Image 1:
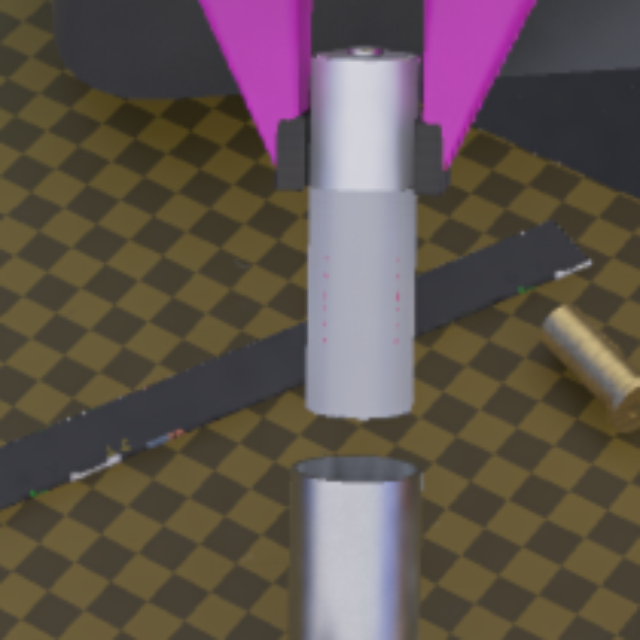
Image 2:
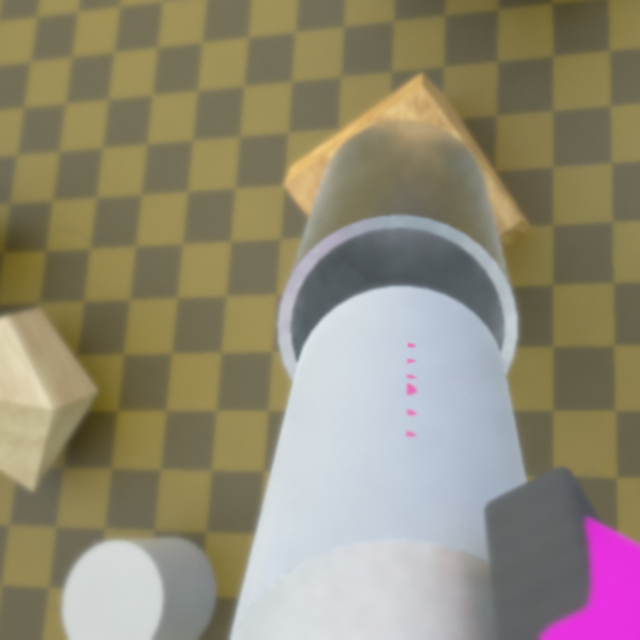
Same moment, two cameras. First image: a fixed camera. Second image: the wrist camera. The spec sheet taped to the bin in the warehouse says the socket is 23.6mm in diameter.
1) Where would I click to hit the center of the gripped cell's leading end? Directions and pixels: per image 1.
(359,409)
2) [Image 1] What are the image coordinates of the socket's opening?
(356,468)
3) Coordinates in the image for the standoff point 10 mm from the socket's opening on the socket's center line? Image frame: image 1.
(357,419)
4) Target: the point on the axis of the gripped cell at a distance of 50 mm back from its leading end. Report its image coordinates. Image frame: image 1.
(363,157)
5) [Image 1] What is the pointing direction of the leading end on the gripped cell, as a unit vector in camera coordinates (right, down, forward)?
[0.00, 0.97, 0.22]
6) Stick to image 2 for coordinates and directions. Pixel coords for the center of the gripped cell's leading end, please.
(401,384)
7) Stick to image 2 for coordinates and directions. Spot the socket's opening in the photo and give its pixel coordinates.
(398,330)
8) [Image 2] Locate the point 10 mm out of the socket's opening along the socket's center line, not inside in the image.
(396,367)
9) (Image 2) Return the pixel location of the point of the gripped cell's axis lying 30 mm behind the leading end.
(397,555)
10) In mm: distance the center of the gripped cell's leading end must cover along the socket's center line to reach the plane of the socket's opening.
11.9 mm
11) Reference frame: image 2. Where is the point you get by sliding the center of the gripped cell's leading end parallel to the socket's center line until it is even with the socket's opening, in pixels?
(402,338)
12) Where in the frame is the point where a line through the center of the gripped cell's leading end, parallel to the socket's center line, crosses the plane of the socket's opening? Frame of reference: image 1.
(357,467)
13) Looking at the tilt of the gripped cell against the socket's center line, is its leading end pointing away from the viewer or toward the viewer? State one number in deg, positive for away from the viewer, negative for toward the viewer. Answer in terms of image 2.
0
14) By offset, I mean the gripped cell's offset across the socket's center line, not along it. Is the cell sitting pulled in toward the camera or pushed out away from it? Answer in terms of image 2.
Pushed out away from the camera, 0.9 mm.
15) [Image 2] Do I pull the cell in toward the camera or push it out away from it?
Pull it in toward the camera, 0.9 mm.
